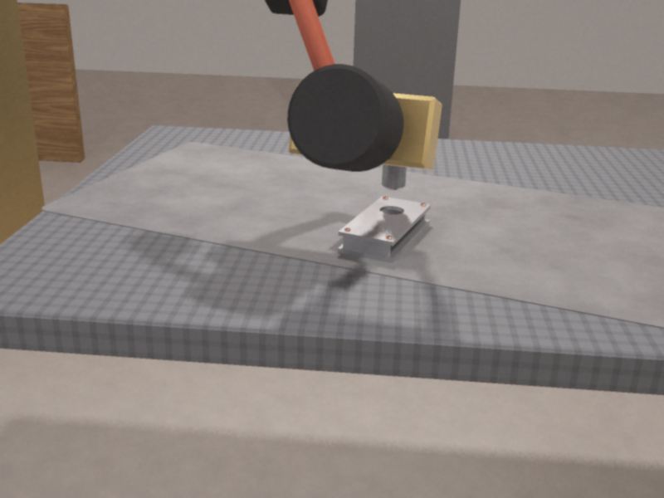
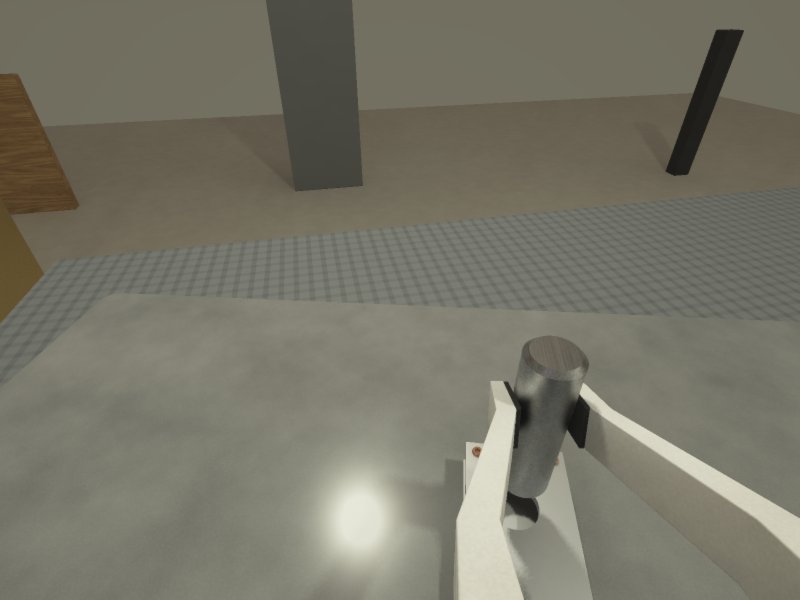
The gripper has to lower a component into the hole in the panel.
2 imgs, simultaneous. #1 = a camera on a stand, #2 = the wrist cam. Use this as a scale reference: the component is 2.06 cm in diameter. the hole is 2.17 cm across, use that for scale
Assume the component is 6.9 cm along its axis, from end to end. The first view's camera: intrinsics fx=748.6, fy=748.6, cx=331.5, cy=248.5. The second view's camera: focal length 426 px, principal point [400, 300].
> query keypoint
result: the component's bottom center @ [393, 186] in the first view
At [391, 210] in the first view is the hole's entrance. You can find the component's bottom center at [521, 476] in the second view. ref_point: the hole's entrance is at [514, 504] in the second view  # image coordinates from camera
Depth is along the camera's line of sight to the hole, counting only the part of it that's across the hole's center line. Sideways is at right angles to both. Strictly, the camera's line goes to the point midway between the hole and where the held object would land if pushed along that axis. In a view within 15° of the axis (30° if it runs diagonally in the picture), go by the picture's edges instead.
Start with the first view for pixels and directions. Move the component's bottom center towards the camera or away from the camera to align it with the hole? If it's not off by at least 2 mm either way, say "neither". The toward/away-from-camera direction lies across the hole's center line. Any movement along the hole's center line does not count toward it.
neither
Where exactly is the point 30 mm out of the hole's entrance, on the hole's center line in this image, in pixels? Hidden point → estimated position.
[393, 177]
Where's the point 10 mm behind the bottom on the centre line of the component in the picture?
[394, 175]
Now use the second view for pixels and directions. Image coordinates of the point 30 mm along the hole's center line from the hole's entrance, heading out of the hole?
[525, 464]
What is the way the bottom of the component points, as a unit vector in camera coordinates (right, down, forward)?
[0.01, 0.81, 0.58]
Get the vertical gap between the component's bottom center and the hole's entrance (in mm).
21
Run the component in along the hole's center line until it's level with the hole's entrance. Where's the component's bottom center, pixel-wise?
[514, 504]
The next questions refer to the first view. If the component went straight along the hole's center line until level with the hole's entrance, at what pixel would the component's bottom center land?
[392, 210]
